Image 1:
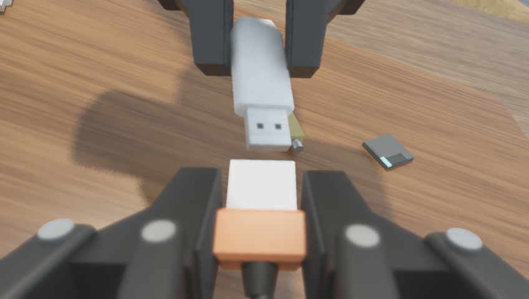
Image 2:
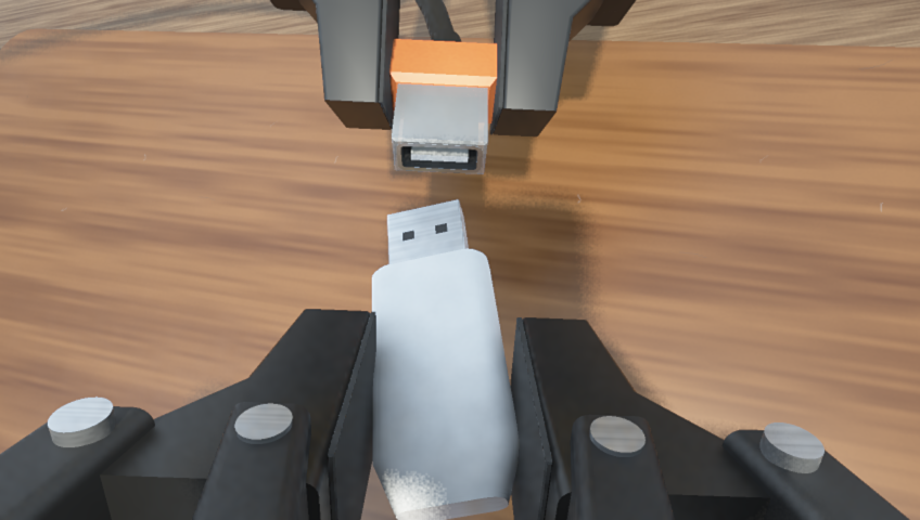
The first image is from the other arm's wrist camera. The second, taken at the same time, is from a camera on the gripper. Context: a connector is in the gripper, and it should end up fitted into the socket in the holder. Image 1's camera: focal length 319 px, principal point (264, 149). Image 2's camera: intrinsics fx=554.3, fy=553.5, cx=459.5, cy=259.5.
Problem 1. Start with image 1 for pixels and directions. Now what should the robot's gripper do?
Swing the connector's back end 7° right and 9° farther from the camera, pivoting on its tip. Roll it 13° clockwise, as seen from its back end. Shift the connector 2 mm left and 4 mm closer to the camera. Then slide it straight in.
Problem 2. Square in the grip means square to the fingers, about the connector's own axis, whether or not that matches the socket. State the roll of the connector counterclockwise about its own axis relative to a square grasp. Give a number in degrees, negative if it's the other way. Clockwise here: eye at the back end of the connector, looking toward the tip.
14
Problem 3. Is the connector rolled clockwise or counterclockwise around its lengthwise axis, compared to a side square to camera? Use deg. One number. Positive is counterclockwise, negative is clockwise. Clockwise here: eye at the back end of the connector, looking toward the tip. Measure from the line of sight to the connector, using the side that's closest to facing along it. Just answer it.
18
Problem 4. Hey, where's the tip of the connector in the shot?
(269, 148)
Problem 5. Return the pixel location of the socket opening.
(262, 167)
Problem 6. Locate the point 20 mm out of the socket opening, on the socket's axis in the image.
(263, 107)
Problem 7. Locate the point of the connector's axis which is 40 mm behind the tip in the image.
(256, 39)
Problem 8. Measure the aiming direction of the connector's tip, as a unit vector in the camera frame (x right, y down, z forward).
[0.10, 0.90, -0.41]
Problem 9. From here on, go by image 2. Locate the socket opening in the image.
(439, 158)
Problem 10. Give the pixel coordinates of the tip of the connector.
(425, 215)
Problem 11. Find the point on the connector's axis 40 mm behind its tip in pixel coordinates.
(447, 454)
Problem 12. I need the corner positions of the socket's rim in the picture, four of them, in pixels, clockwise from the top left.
(400, 145), (478, 149), (476, 170), (402, 166)
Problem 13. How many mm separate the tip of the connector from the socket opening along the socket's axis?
9 mm
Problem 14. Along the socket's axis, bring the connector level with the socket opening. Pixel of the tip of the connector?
(428, 174)
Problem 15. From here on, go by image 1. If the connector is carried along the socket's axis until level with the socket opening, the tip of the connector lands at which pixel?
(269, 175)
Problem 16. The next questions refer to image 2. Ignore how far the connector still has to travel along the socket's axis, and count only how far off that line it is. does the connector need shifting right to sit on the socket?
yes
